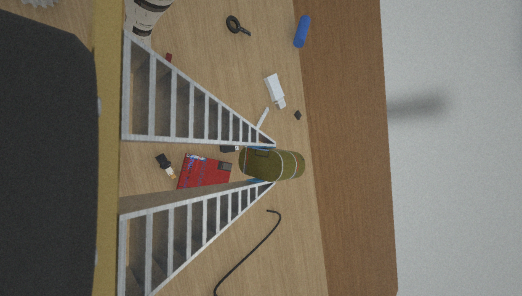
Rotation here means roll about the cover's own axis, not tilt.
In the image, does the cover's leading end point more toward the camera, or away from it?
Away
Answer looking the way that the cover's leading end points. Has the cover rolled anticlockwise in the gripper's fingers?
No
